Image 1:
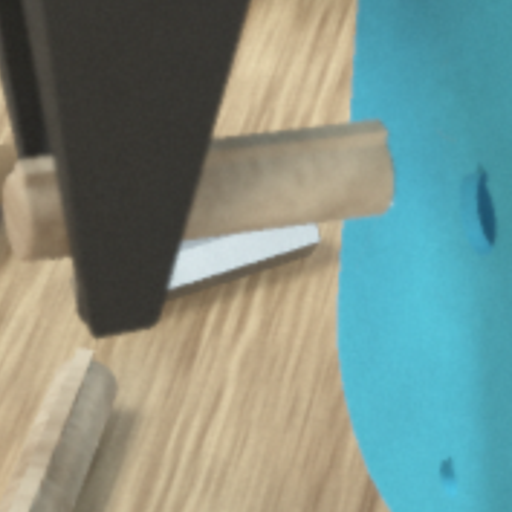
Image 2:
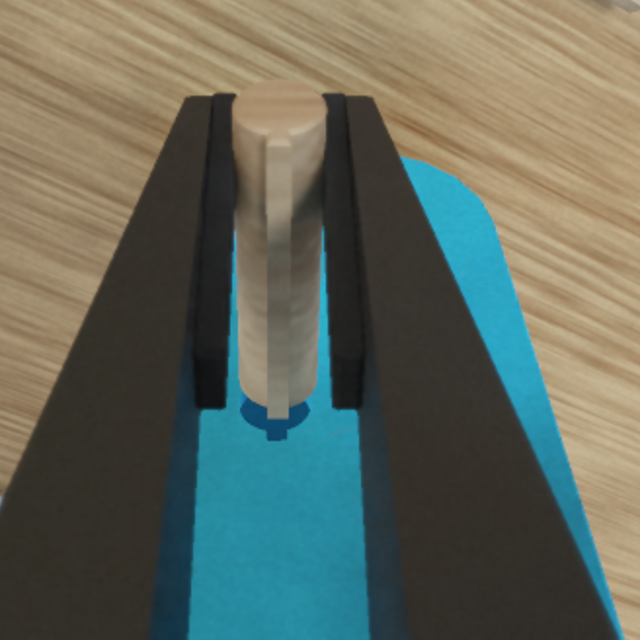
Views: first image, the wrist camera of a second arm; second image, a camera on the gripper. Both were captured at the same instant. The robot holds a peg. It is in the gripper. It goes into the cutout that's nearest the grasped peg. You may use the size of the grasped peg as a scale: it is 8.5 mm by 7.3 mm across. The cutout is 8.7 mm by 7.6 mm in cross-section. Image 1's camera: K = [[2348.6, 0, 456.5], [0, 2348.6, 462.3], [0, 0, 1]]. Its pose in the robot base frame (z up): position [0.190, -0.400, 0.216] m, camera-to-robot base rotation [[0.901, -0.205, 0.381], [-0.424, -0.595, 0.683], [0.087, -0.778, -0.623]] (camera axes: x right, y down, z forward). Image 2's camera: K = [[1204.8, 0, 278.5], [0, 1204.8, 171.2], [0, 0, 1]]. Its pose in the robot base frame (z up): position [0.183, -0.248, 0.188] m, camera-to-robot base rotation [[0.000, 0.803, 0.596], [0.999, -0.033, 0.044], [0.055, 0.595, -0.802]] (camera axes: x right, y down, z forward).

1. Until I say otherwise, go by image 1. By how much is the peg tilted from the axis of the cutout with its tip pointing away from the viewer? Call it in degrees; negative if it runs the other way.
2
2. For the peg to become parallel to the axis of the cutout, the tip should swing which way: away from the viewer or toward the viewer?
Toward
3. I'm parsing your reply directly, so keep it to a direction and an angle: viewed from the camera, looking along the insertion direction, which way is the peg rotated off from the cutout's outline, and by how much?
clockwise 3°
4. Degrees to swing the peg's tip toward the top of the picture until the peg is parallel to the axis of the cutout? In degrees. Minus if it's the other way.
2
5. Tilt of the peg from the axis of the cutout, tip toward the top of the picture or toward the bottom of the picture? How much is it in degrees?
2 deg down
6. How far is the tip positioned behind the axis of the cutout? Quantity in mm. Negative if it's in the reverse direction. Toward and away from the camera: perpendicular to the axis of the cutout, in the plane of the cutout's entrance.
-3.6
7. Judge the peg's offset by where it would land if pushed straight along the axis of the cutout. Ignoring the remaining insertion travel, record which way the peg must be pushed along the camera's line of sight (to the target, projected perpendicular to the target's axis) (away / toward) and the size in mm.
Away, 3.6 mm
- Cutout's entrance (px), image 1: (477, 214)
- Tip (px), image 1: (379, 172)
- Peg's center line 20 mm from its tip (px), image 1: (159, 199)
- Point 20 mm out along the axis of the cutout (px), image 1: (269, 252)
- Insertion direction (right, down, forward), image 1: [0.90, -0.20, 0.38]
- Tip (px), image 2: (278, 380)
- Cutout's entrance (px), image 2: (274, 403)
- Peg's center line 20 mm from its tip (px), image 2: (278, 222)
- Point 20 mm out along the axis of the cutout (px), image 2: (274, 256)
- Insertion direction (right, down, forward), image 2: [0.00, 0.80, 0.60]
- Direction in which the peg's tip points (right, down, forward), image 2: [0.00, 0.77, 0.64]
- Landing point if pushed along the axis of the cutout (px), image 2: (278, 451)
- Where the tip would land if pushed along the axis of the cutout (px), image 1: (483, 153)
